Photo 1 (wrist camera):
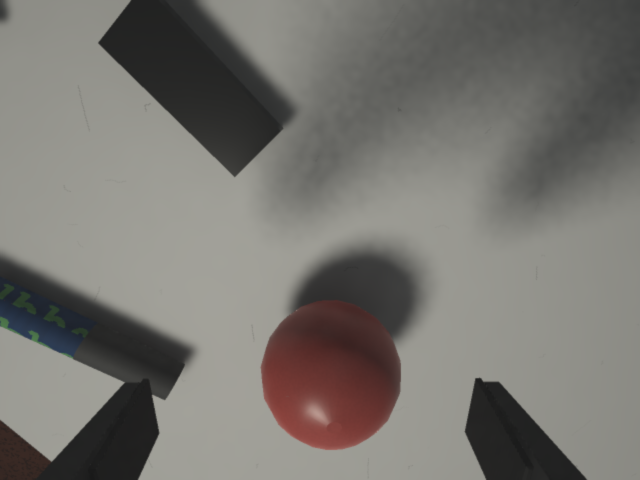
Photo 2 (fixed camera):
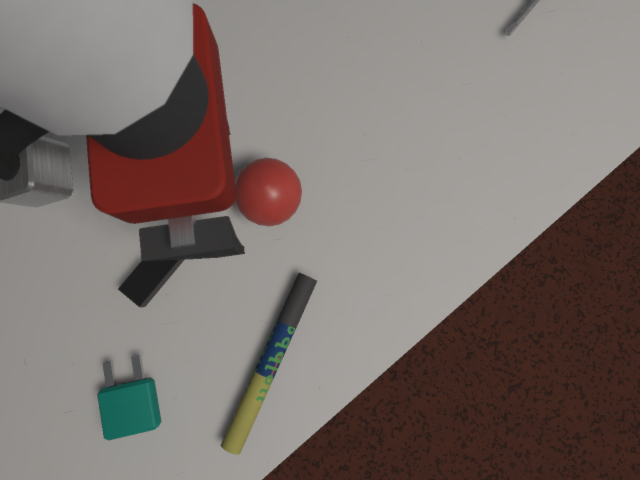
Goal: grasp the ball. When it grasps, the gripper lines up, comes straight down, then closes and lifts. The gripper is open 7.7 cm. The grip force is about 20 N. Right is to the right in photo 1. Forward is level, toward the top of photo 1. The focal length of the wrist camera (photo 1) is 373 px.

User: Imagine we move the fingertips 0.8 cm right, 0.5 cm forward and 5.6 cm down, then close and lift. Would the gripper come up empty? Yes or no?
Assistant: Yes
